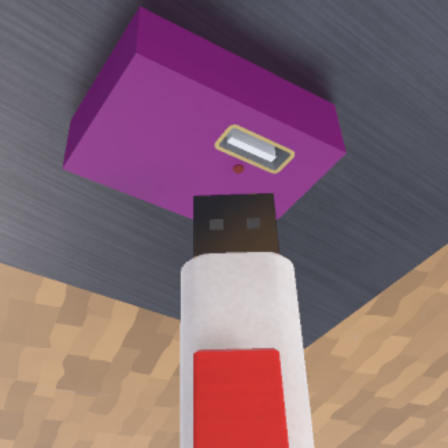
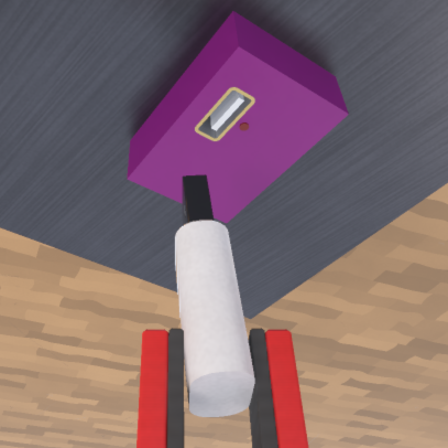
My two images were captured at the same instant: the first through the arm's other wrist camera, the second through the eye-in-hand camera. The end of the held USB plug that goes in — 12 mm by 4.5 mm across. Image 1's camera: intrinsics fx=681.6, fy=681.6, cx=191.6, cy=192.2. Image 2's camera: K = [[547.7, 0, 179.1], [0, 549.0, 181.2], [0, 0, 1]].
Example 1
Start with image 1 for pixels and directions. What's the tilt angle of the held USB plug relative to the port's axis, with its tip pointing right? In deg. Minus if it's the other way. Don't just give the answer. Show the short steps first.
Tip at (233, 202)
20 mm back along its center line: (239, 320)
If it were straight, that would be at (241, 314)
The difference has a component of 2.2 px left
At about 7.6 px/mm, that's 2.2 / 7.6 = 0.3 mm
Its rear end leans asin(0.3 / 20) = 1° that way, so its tip points right
=> 1
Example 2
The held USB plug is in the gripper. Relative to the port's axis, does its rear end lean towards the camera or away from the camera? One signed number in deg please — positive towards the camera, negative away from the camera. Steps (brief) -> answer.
If it were straight, the held USB plug would be seen about 48° from end-on
It's seen about 52° from end-on
Its rear end leans 52 - 48 = 4° away from the camera, so its tip points towards the camera
=> -4
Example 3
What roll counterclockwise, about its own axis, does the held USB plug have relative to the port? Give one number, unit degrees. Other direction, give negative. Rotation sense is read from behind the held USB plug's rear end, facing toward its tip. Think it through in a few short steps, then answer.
Across its tip, its midline runs from (193, 203) to (273, 201)
Matched to the port, that would run from (199, 189) to (265, 214)
So it's rolled about 34° counterclockwise
=> 34
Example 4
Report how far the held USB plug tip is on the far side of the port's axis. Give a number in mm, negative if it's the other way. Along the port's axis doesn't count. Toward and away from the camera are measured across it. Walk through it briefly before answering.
Image 1: tip at (233, 202), port at (255, 149)
Image 2: tip at (193, 196), port at (224, 115)
Let g be the gap along the axis, d the offset away from image 1's camera, and s the offset to the right in image 1
s ≈ -4.3 mm
In image 1 it looks 7.5 mm out along the axis: 0.69 g + 0.73 d + 0.02 s = 7.5
In image 2 it looks -7.3 mm across the axis (right is positive): 1.0 d + 0.07 s = -7.3
Solving: g = 18.4 mm, d = -7.0 mm
=> -7.0
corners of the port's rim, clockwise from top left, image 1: (233, 127), (291, 153), (275, 171), (217, 145)
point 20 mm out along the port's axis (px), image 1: (264, 237)
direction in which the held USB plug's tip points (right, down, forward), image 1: [0.00, -0.78, 0.63]
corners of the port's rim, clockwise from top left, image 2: (233, 89), (252, 100), (216, 139), (197, 129)
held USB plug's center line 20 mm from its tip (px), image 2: (206, 285)
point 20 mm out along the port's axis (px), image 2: (231, 184)
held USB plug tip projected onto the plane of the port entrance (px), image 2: (191, 132)
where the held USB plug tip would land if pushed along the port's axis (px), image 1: (227, 122)
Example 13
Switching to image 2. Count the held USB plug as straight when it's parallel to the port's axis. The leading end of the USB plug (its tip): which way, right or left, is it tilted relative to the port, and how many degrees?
Left, 4°
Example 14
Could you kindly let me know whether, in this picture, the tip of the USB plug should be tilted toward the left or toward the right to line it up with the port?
The tip should be tilted toward the right.
